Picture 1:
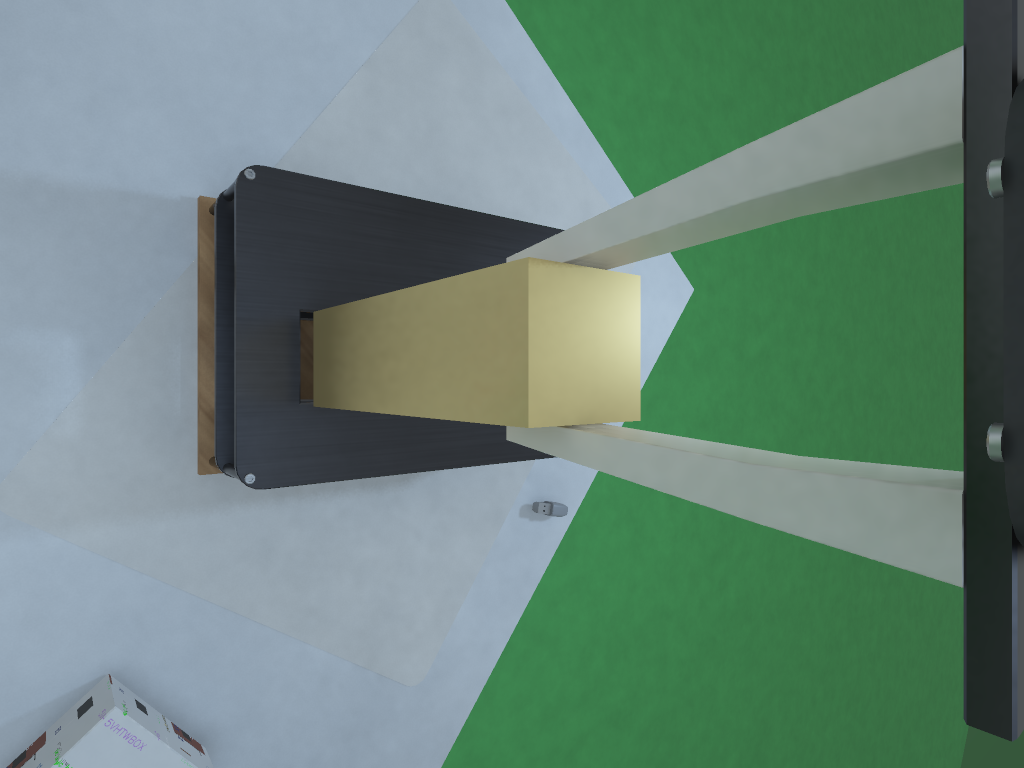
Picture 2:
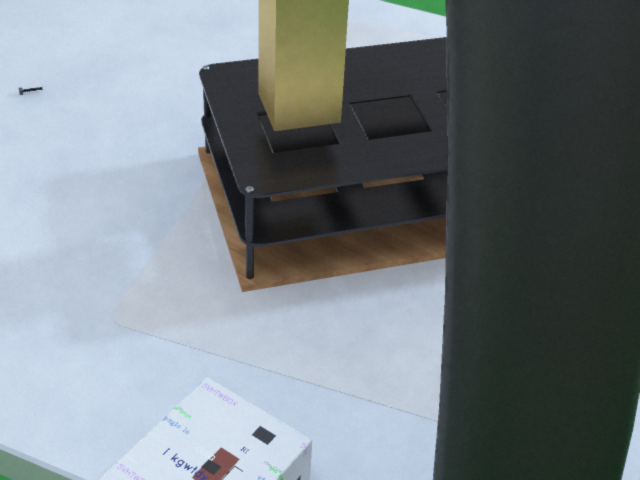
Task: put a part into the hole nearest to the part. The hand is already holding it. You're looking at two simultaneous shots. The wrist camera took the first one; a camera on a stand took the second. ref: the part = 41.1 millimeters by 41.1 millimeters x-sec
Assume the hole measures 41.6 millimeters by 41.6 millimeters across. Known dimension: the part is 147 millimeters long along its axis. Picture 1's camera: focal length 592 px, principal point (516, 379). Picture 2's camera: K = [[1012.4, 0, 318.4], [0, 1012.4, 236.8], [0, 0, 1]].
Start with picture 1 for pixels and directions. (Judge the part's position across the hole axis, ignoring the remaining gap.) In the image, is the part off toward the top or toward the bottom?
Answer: Bottom
